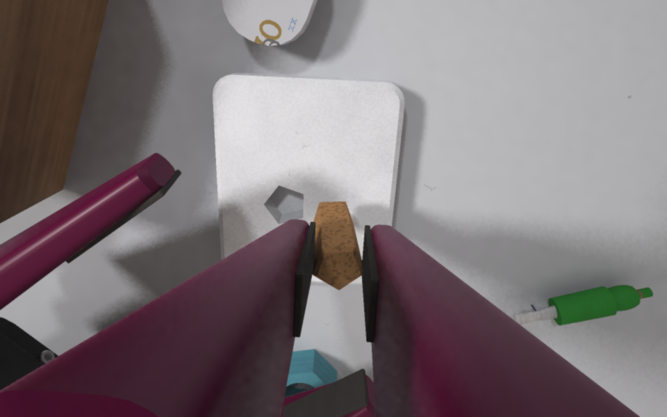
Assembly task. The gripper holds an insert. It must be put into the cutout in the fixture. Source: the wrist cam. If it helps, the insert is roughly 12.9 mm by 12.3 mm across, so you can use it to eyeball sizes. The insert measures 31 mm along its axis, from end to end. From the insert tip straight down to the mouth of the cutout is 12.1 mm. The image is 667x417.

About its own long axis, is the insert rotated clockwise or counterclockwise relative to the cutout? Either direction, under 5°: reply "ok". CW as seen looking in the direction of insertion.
counterclockwise
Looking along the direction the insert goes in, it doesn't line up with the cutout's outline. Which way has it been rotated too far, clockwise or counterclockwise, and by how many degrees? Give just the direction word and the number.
counterclockwise 21
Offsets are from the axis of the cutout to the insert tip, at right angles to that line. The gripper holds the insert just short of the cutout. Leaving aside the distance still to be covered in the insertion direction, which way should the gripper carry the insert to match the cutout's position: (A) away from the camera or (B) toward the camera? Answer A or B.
A
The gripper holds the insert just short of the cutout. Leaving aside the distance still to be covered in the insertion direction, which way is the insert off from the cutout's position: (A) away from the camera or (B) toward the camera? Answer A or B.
B
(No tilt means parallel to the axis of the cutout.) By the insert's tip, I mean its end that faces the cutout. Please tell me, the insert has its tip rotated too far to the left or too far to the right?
Too far to the left.
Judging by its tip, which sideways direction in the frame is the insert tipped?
Left
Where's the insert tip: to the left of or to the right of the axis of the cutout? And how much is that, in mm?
right, 15.7 mm
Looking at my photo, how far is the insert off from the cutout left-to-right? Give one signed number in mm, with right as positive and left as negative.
+15.7 mm
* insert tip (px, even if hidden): (332, 216)
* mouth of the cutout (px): (285, 205)
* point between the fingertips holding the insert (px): (338, 246)
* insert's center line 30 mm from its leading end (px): (338, 267)
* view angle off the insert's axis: 24°
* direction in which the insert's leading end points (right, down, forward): [-0.04, -0.38, 0.93]
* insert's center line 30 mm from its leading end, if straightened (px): (331, 264)
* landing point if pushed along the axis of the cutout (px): (333, 203)
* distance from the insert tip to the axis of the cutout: 16.2 mm
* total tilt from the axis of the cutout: 4°
